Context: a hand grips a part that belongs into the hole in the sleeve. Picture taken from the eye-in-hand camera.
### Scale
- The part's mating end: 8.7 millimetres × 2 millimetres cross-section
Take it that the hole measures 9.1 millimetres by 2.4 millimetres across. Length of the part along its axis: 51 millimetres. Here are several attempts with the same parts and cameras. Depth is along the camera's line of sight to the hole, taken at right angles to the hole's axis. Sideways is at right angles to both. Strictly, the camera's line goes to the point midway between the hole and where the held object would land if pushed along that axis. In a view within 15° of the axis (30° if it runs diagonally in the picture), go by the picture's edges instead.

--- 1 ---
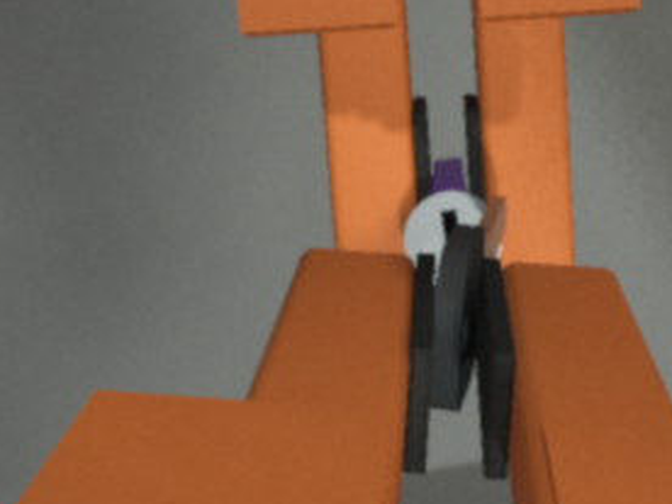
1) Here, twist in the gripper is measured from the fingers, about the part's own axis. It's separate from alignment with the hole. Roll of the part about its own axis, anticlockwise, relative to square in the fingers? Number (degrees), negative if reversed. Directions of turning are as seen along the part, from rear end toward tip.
0
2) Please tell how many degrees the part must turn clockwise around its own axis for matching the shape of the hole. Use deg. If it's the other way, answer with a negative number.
-12
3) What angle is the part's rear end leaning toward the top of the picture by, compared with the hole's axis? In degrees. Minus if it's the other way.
-1
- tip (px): (499, 219)

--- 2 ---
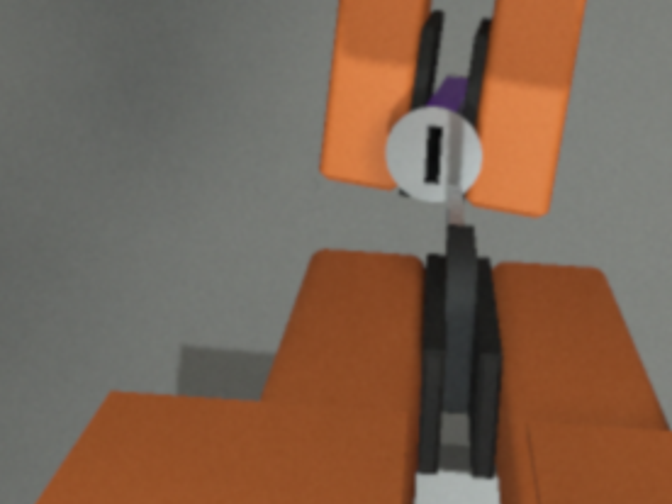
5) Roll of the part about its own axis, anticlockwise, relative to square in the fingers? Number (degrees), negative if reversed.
0
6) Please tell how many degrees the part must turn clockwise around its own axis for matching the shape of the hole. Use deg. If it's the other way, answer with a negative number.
0
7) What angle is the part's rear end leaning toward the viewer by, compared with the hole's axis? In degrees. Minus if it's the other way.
4
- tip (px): (452, 208)

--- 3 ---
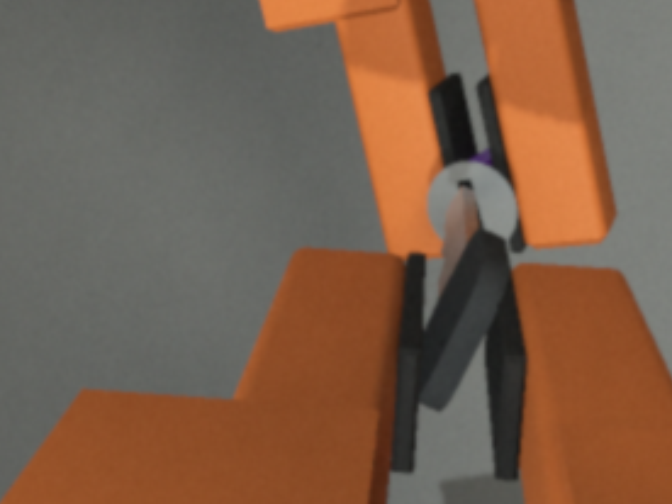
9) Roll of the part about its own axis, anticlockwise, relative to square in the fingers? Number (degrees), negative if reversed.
-22
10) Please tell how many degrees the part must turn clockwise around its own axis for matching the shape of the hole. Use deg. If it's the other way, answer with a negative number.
-42
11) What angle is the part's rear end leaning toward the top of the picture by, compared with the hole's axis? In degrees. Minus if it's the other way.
-1
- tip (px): (455, 209)

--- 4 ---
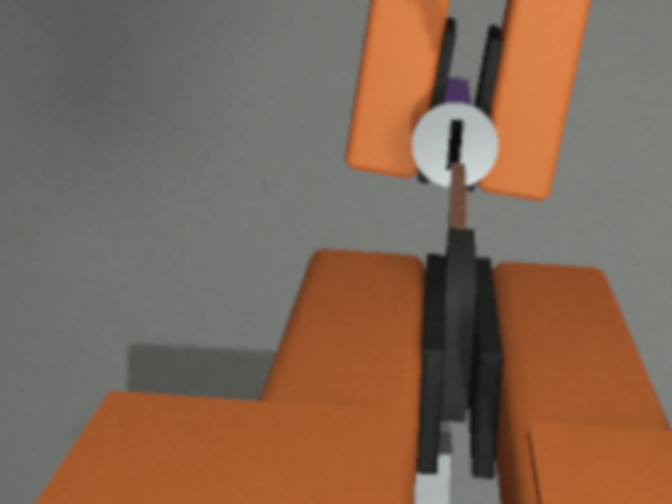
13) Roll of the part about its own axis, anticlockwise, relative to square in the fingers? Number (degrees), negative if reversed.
0
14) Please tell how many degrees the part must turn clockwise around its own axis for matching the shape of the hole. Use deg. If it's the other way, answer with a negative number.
1
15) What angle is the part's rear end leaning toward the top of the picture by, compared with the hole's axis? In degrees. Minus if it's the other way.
-6
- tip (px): (456, 183)

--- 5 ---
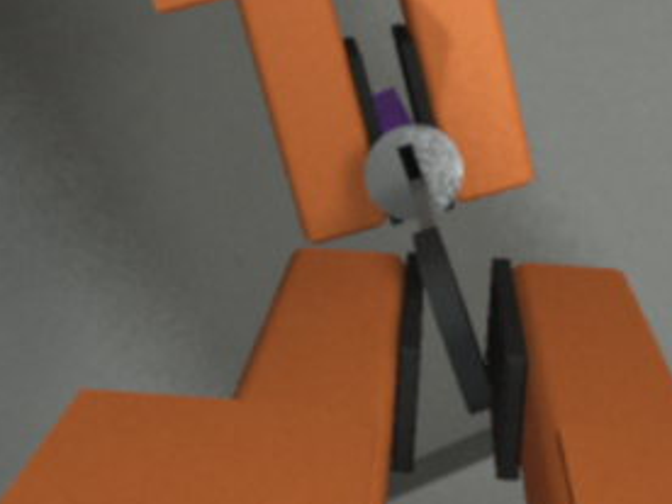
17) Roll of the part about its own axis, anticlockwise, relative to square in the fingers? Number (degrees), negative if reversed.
22
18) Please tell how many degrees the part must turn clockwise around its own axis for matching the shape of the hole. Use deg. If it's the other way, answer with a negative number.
0
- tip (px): (423, 200)

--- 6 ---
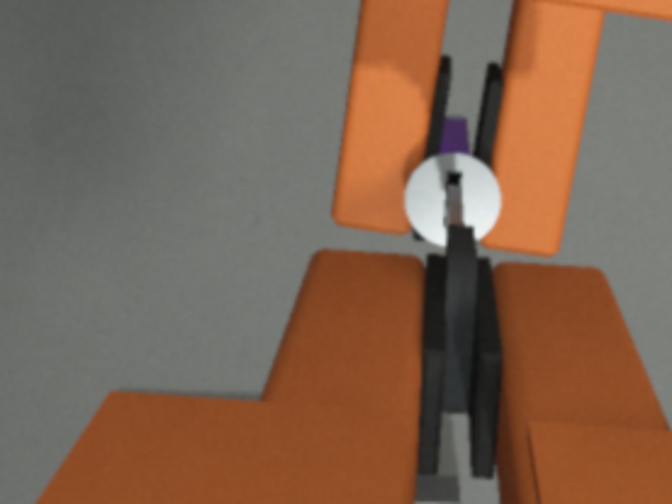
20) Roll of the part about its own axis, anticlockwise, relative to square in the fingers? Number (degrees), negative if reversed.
0
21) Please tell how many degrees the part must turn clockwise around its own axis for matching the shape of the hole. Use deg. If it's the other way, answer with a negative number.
0
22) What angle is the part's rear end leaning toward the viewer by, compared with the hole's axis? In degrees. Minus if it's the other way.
0
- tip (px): (452, 208)

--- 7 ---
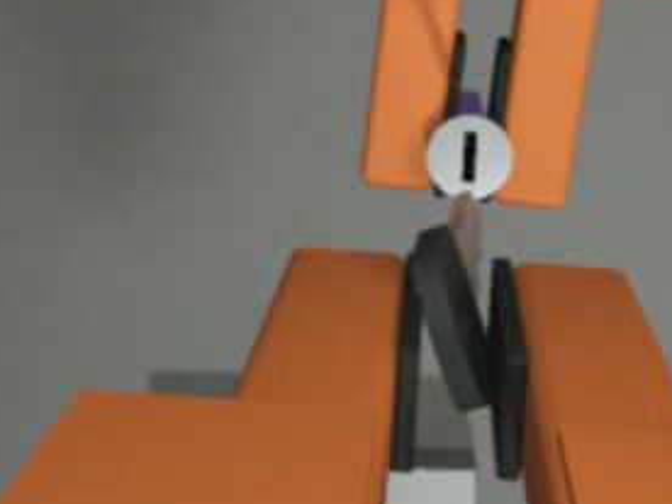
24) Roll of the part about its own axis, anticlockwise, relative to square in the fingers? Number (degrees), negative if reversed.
22
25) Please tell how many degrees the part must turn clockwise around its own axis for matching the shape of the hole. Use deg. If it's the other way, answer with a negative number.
21
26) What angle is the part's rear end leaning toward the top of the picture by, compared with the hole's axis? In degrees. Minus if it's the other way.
0
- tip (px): (473, 213)

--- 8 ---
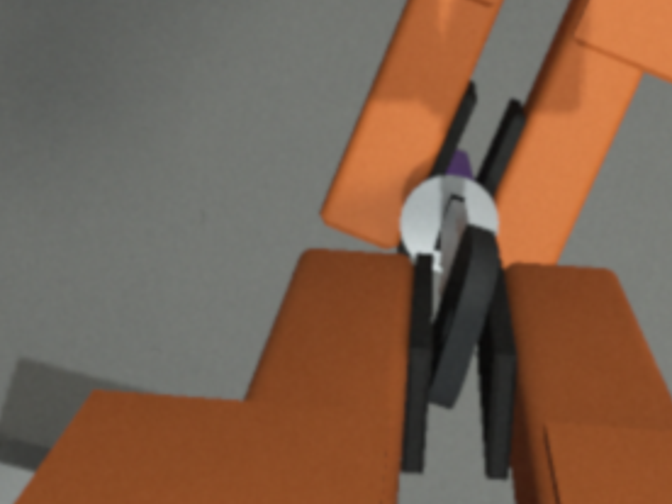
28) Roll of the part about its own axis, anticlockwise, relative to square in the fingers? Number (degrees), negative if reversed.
-14
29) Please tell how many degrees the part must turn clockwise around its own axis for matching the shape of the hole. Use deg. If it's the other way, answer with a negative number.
0
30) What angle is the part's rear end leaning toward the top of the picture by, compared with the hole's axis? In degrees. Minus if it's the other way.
0
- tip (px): (449, 224)
